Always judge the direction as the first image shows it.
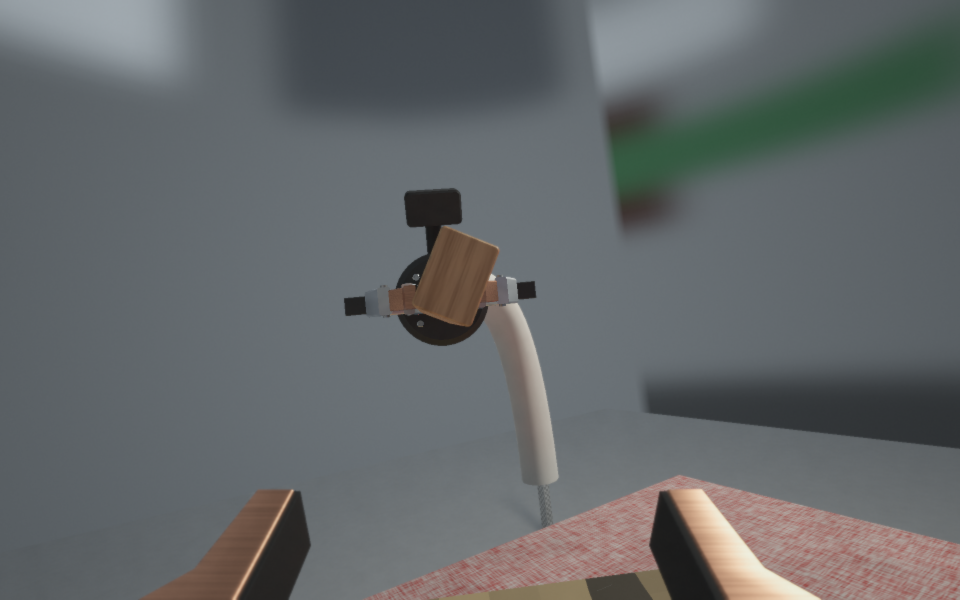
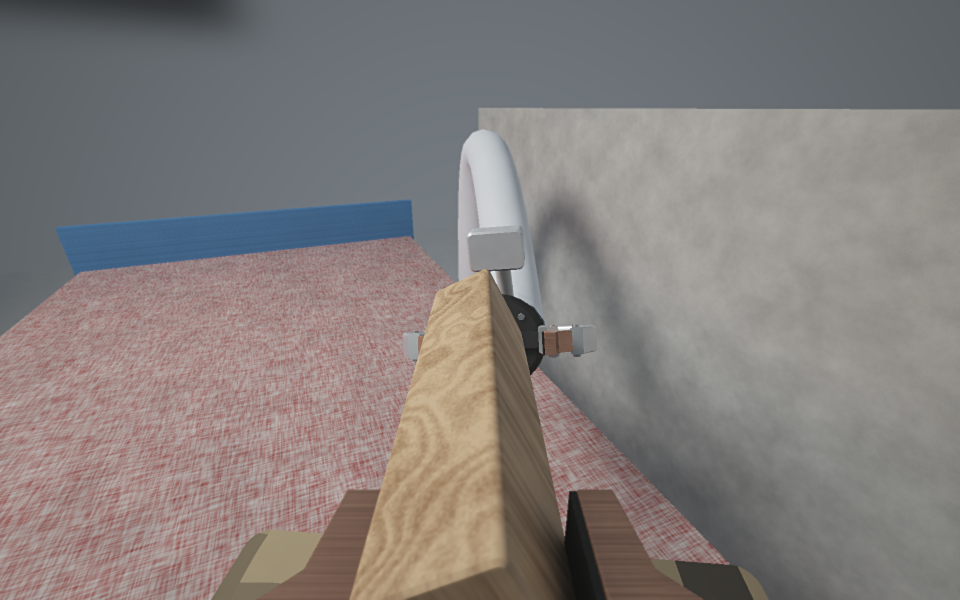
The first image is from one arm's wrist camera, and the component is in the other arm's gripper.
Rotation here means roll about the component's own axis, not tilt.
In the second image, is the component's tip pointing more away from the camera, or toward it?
Away
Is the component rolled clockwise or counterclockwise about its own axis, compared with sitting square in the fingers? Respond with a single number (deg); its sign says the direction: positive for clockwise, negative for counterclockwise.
+26
